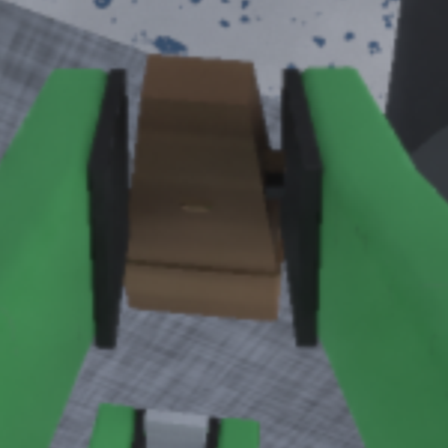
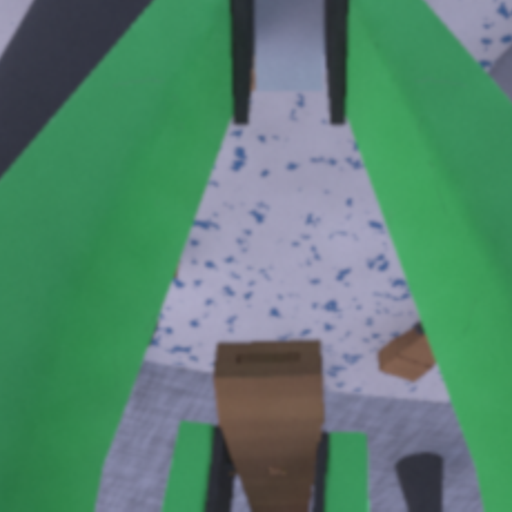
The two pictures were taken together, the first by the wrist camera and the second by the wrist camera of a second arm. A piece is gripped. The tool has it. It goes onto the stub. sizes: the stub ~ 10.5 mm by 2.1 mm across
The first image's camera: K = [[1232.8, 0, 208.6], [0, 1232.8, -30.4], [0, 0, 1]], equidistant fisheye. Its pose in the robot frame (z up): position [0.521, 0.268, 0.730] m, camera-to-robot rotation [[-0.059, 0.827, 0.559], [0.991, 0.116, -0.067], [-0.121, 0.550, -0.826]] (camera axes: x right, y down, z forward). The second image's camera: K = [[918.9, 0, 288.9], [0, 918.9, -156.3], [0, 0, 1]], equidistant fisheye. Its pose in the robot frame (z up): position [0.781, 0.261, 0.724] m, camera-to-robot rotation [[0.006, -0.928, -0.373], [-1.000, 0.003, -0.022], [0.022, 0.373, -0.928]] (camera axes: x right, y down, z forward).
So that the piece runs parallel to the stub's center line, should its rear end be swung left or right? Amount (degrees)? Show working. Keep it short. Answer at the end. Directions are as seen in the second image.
Leading end at (268, 357)
30 mm back along its center line: (277, 468)
If it were straight, that would be at (269, 468)
The difference has a component of 7.4 px right
At about 5.15 px/mm, that's 7.4 / 5.15 = 1.4 mm
Its rear end leans asin(1.4 / 30) = 3° that way, so its leading end points left
Final answer: left, 3°

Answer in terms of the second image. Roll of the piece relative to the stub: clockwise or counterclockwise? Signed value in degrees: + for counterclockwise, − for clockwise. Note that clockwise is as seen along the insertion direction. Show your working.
Across its leading end, its midline runs from (214, 358) to (322, 355)
Matched to the stub, that would run from (214, 358) to (322, 355)
So it's rolled about 0°
Final answer: 0

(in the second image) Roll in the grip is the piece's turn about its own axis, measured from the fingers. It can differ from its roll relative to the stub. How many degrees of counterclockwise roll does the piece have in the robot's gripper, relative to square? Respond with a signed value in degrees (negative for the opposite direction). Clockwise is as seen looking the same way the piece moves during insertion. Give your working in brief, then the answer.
Across its leading end, its midline runs from (214, 358) to (322, 355)
Square in the fingers, that would run from (215, 354) to (322, 359)
So it's rolled about 7° clockwise
Final answer: -7
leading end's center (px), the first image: (206, 279)
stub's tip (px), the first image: (176, 417)
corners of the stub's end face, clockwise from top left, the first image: (146, 408), (208, 415), (206, 427), (144, 419)
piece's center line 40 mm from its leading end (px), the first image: (198, 100)
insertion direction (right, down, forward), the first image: [-0.03, 0.66, 0.75]
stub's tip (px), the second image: (289, 88)
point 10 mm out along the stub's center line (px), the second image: (289, 145)
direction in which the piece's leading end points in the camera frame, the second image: [-0.05, -0.99, -0.13]
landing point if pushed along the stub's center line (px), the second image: (264, 89)
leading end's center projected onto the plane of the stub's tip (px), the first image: (198, 423)

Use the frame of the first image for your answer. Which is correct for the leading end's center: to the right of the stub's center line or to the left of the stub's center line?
right

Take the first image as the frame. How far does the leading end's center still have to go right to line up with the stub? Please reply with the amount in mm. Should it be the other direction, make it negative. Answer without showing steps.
-3.7
